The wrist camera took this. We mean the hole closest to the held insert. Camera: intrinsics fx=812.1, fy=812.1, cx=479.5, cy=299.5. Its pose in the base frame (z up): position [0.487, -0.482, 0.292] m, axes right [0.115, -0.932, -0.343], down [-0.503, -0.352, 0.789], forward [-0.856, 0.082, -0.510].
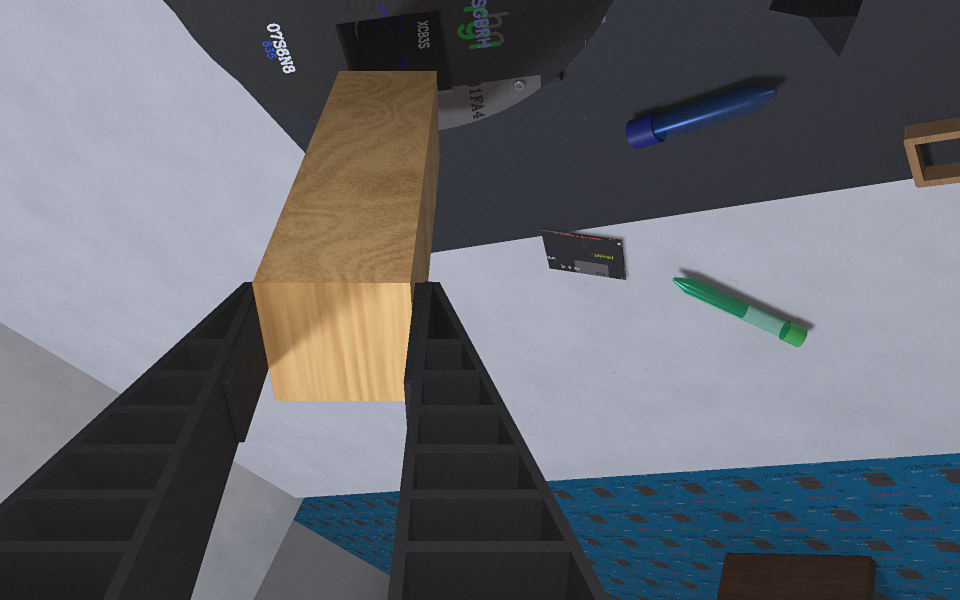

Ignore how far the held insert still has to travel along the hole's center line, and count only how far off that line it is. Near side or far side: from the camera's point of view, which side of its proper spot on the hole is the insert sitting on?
Far side
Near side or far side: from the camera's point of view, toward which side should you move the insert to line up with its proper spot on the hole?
Near side
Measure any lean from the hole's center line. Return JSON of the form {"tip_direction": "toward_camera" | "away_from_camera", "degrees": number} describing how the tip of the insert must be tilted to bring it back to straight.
{"tip_direction": "toward_camera", "degrees": 19}
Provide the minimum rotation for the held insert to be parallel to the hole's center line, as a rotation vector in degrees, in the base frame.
[6, -17, -8]
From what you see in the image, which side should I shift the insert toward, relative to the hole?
The right
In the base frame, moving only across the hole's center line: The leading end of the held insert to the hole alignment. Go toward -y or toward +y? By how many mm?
1.6 mm -y
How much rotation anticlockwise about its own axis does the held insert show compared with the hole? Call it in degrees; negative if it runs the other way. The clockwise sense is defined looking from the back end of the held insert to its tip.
-7
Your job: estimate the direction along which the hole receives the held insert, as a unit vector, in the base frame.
[-0.10, 0.41, -0.91]
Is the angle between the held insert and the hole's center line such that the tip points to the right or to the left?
right
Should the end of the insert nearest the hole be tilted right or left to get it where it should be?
left
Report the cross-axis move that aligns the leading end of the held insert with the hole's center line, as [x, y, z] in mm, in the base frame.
[14.7, -1.6, -2.3]
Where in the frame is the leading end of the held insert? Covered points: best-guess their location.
(391, 117)
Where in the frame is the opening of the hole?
(398, 59)
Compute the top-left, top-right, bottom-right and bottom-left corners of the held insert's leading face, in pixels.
(339, 71), (436, 71), (439, 160), (348, 160)
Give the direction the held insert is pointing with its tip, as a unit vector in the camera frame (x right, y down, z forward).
[0.00, -0.58, 0.82]
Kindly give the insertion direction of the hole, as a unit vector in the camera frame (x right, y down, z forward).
[-0.08, -0.81, 0.58]
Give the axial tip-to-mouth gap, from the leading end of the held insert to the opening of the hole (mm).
13.6
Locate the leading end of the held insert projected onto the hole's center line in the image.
(398, 84)
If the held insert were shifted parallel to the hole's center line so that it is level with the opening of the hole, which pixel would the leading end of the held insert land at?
(390, 92)
